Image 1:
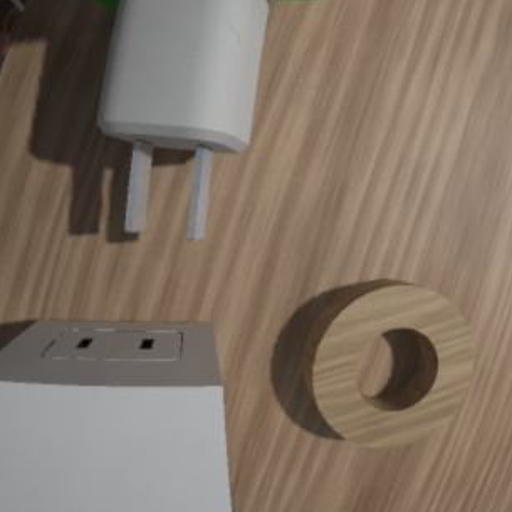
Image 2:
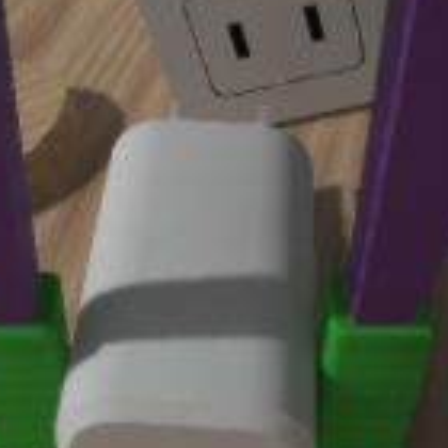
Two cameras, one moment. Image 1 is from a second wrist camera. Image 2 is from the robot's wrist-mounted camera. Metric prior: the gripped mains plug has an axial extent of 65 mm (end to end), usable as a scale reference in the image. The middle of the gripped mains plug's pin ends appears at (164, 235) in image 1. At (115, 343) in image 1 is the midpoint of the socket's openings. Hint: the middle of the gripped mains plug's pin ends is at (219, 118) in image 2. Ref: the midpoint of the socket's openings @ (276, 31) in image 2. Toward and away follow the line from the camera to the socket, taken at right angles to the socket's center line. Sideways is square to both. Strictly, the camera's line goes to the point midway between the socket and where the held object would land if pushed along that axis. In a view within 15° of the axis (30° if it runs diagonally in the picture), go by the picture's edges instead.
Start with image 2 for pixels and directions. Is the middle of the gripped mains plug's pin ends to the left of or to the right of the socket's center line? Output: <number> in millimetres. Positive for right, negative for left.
-10.3
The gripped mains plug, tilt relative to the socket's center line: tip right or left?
right
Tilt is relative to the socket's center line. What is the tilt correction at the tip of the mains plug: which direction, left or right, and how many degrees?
Left, 5°
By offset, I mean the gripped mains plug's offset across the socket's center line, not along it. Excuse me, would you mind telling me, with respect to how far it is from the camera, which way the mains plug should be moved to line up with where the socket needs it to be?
Nearer the camera
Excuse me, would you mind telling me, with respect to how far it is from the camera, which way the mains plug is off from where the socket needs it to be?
Too far from the camera
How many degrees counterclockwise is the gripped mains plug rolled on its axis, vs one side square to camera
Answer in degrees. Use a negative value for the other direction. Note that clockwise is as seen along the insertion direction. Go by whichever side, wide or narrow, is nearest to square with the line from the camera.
3
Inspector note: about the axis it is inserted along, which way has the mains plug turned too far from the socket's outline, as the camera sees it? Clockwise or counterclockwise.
clockwise
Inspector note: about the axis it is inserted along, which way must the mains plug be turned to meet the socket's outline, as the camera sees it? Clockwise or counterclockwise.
counterclockwise
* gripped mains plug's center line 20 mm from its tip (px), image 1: (176, 130)
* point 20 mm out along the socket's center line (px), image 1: (111, 241)
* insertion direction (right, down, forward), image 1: [-0.02, 1.00, 0.01]
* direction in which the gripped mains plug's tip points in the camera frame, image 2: [0.08, -0.79, 0.60]
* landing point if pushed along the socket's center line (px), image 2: (214, 44)
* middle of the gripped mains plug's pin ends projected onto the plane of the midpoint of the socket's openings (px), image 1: (167, 344)
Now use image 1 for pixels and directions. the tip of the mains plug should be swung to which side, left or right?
right
